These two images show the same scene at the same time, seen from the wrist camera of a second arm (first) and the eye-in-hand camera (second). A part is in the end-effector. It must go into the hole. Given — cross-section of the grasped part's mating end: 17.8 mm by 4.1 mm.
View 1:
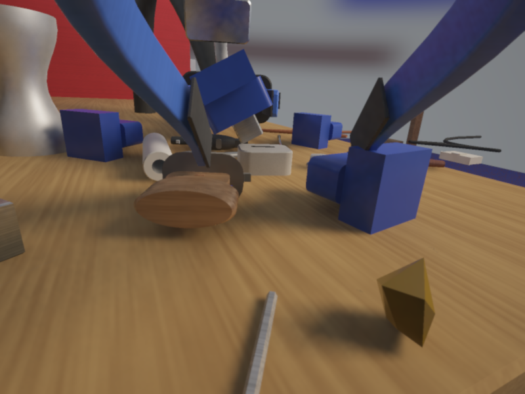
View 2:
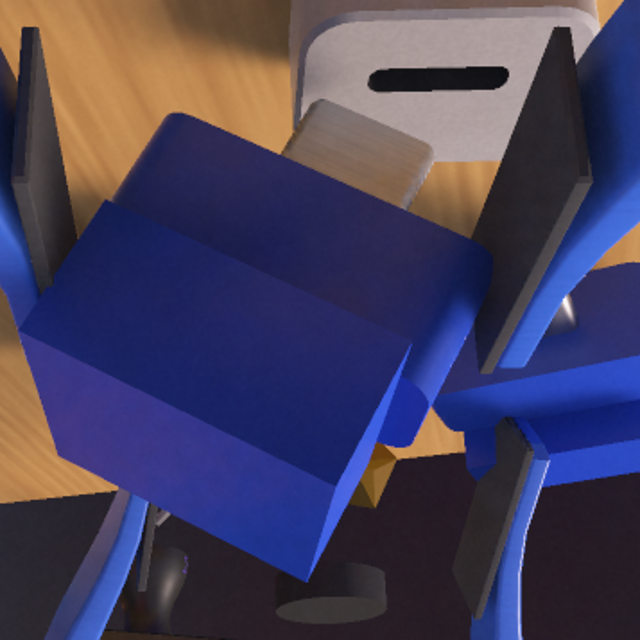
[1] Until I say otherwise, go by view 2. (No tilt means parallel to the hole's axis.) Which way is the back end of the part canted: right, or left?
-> It's canted left.

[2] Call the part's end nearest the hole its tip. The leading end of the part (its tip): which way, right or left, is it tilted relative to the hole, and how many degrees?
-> Right, 28°

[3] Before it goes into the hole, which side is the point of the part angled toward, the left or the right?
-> It's angled toward the right.

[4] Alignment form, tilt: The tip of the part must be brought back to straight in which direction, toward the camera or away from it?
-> The tip must be brought back 7° toward the camera.

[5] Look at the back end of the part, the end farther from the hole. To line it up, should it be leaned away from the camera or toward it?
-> Away

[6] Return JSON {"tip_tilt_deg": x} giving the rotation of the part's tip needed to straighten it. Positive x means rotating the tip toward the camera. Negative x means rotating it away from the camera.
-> {"tip_tilt_deg": 7}

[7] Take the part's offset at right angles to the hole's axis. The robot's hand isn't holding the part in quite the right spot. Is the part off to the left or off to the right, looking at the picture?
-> It's off to the left.

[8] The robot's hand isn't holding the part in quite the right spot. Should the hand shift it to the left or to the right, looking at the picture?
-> It should shift it to the right.

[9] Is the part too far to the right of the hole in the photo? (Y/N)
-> N
